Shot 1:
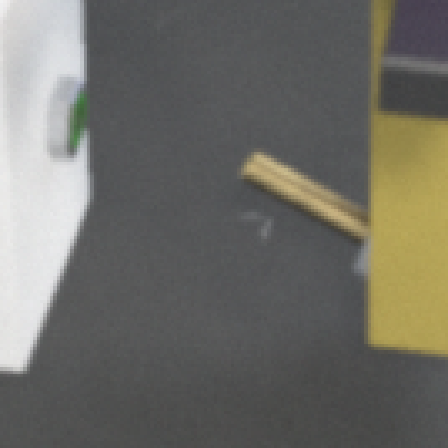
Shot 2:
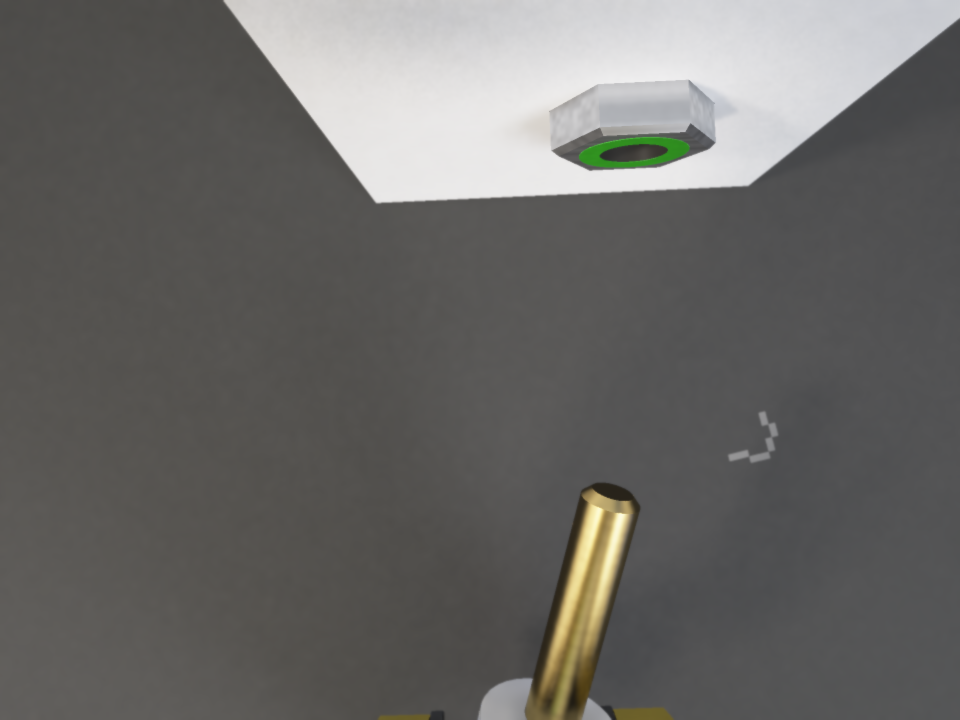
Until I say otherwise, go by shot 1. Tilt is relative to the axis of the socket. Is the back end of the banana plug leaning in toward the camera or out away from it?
toward

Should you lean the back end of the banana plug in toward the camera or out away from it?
away

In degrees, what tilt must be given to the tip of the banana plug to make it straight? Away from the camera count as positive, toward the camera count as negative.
-3°

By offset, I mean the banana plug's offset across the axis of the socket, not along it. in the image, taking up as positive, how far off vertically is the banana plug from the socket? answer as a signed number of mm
-3 mm

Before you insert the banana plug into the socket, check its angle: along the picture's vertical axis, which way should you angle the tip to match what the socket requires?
Down

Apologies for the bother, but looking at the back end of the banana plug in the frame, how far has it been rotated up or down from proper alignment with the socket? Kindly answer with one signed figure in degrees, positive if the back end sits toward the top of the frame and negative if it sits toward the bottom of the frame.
-21°

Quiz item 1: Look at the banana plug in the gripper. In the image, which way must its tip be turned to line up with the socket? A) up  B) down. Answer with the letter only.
B
